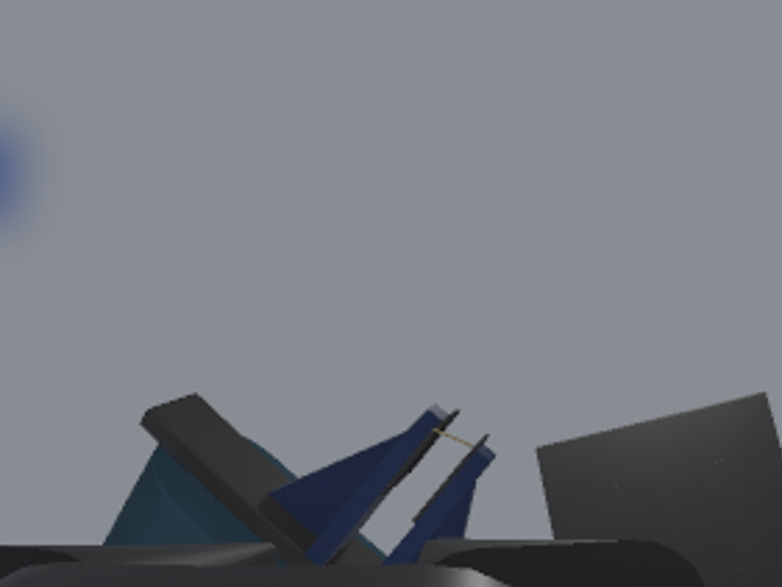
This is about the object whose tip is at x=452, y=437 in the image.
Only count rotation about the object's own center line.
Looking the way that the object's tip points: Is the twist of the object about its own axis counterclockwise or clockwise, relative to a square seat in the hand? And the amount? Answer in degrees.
Clockwise, 17 degrees

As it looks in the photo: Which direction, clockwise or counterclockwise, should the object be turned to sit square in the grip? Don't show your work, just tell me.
Clockwise

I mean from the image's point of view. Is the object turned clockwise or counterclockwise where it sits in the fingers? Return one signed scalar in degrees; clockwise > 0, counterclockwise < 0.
-17
